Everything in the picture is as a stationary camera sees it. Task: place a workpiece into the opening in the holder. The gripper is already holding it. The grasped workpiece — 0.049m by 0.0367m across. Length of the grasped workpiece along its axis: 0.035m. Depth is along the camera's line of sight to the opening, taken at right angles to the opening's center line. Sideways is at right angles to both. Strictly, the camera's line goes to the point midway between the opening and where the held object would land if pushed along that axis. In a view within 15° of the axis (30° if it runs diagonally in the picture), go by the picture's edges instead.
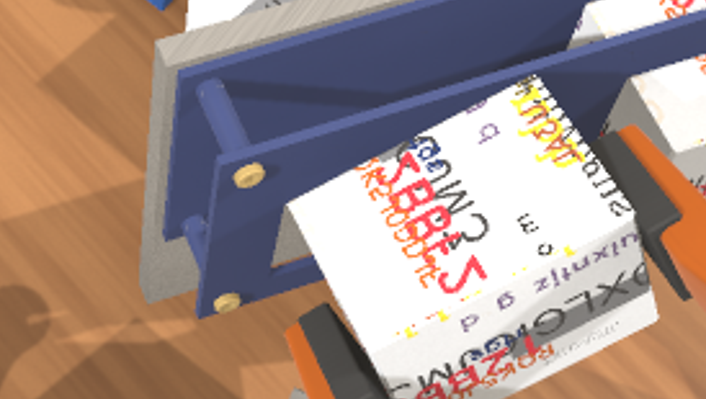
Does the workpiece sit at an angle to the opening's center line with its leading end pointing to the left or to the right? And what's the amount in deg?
left, 4 degrees

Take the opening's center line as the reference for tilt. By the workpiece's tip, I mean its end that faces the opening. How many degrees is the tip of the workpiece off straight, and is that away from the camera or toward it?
12°, away from the camera

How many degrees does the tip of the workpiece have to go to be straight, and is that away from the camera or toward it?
12°, toward the camera

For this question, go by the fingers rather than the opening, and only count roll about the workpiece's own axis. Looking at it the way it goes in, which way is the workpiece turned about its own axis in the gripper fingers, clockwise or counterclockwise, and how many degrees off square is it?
7° clockwise

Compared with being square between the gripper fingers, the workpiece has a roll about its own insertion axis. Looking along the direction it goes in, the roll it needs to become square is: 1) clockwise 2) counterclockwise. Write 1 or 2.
2

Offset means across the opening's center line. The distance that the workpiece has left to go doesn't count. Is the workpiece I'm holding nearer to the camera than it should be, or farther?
It's nearer than it should be.

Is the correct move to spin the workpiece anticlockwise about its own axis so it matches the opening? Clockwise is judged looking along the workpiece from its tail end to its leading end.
no
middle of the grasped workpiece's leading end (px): [430, 191]
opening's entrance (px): [402, 194]
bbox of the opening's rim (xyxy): [268, 103, 546, 278]
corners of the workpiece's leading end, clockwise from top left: [290, 201], [530, 75], [560, 183], [339, 297]
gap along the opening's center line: 5 mm
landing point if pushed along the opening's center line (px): [418, 169]
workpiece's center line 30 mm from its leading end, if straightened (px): [502, 331]
